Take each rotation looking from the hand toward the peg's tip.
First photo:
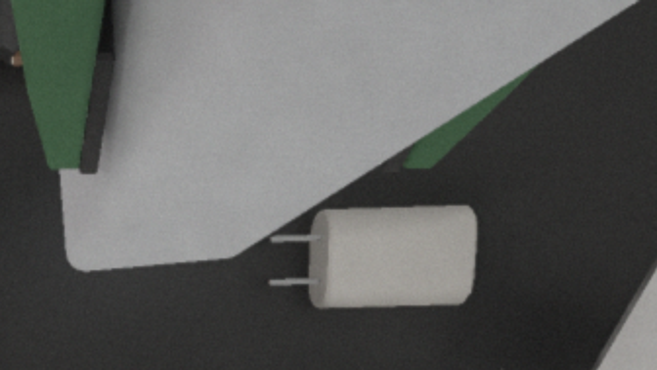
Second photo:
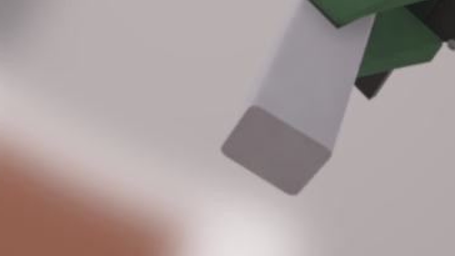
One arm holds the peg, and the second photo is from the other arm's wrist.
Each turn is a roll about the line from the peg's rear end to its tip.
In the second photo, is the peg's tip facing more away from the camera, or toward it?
Toward
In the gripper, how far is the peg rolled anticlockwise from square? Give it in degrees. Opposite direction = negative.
5.0
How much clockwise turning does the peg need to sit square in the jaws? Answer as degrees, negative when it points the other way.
5.0
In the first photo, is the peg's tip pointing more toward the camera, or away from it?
Away
